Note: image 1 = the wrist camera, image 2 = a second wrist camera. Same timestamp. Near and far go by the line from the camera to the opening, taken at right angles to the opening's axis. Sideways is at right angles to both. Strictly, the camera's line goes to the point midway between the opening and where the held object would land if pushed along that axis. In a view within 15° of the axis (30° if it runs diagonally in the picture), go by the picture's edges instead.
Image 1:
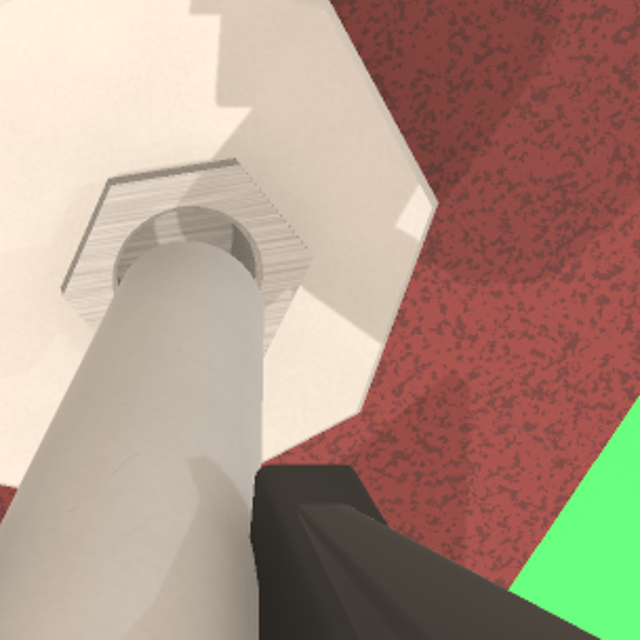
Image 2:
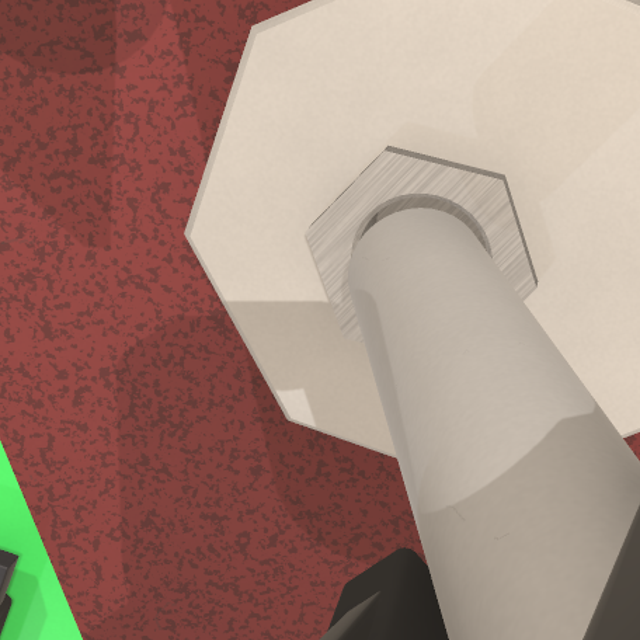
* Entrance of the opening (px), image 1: (187, 277)
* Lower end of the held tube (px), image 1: (188, 311)
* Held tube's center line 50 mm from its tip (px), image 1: (156, 443)
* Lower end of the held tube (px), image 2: (417, 273)
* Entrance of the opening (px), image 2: (422, 260)
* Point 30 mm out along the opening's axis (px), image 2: (386, 335)
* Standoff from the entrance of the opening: 10.8 mm
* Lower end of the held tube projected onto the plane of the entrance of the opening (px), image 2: (428, 250)
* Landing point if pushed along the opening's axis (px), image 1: (174, 281)
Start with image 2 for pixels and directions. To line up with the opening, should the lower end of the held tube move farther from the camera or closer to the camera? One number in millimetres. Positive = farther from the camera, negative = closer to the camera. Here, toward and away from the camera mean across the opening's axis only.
2.1
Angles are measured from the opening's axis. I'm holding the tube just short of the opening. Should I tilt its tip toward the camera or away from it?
Toward the camera.
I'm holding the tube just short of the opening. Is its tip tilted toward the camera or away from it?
Away from the camera.
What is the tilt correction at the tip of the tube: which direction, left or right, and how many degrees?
Right, 15.2°
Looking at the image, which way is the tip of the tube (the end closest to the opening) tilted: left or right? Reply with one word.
left
